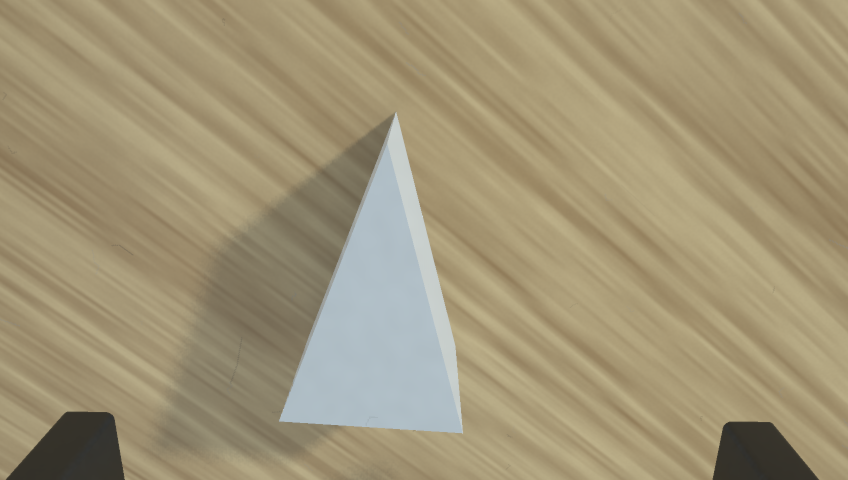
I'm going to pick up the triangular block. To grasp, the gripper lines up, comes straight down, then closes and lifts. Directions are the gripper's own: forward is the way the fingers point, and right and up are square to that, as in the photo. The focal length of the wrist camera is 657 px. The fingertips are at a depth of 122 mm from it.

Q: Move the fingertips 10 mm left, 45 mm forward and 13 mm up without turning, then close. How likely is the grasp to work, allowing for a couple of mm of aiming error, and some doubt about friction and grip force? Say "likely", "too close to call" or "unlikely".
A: likely
